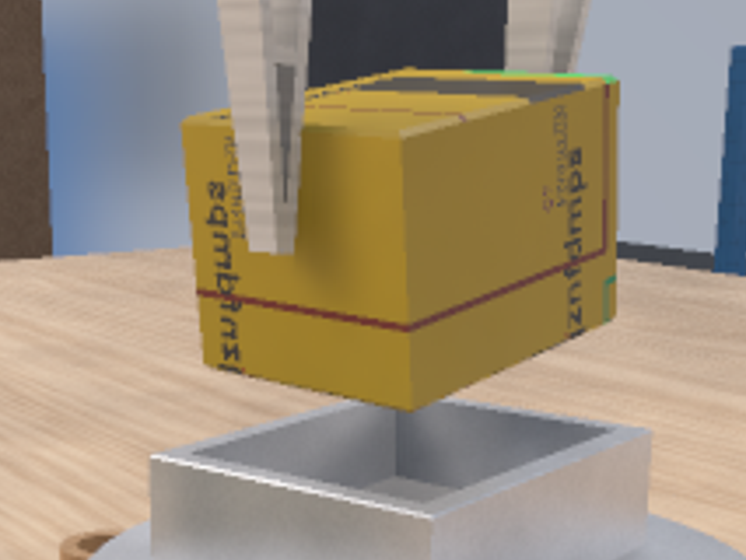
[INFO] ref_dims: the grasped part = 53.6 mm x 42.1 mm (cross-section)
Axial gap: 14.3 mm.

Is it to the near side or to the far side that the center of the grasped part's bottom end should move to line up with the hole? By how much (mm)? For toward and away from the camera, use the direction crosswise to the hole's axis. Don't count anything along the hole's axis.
Hard to tell from this view: probably between 11.0 mm to the near side and 1.0 mm to the near side. I'd look again from closer, or from another side.

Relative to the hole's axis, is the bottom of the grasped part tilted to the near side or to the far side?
Far side

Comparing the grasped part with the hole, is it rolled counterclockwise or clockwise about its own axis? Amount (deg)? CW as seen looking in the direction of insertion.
Clockwise, 4°

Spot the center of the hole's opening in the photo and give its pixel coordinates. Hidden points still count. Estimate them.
(408, 441)

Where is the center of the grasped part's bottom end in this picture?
(413, 345)

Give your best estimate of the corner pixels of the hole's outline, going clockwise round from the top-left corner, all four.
(187, 453), (396, 394), (616, 429), (423, 503)

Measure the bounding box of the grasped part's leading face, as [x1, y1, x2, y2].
[212, 292, 608, 413]

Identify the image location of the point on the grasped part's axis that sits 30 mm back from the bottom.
(405, 158)

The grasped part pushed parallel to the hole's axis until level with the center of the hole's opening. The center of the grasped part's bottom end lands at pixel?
(411, 431)

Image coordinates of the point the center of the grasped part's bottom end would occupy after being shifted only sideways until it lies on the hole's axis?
(410, 353)

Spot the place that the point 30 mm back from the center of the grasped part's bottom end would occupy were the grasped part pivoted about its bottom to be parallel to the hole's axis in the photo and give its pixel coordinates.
(417, 155)
